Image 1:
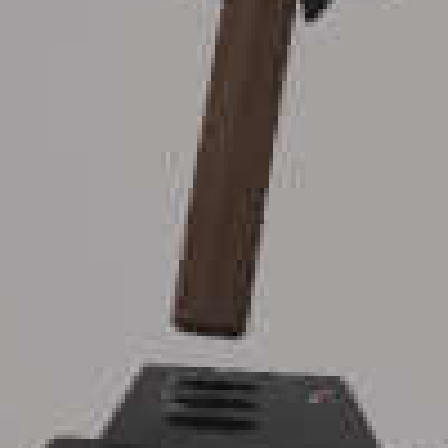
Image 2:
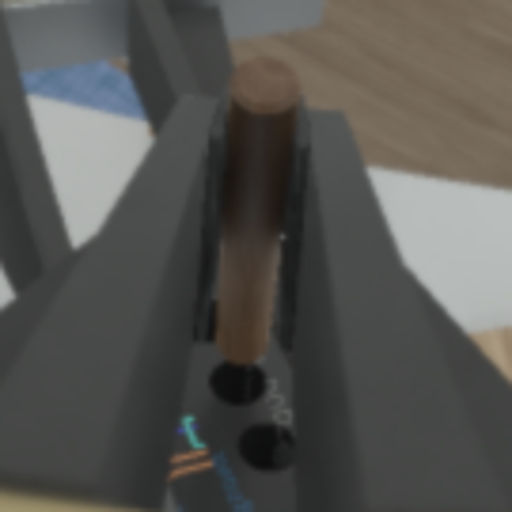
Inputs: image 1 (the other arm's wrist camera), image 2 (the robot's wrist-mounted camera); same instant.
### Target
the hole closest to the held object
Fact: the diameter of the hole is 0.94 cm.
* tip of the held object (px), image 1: (207, 334)
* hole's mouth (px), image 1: (214, 402)
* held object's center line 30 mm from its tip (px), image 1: (251, 53)
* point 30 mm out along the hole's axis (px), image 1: (234, 114)
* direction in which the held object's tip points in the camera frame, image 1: [-0.12, 0.96, -0.25]
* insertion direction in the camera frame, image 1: [-0.07, 1.00, -0.07]
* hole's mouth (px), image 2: (238, 382)
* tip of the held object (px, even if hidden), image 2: (242, 343)
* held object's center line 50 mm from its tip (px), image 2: (256, 177)
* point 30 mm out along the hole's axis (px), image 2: (247, 266)
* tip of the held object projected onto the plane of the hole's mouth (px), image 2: (240, 369)
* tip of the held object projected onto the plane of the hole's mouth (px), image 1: (203, 405)
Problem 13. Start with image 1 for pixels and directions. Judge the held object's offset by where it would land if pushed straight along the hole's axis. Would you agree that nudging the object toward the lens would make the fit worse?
Yes
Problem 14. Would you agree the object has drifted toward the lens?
Yes
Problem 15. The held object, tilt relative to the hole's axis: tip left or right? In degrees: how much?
left, 4.6°
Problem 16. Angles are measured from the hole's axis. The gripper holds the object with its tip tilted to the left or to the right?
The tip is tilted to the left.
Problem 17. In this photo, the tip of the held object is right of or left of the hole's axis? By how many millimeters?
left, 1 mm
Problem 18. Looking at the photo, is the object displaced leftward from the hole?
Yes
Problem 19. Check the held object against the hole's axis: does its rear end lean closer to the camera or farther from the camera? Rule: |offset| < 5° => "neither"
farther
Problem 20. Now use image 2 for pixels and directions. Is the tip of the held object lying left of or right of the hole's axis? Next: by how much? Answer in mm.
0 mm
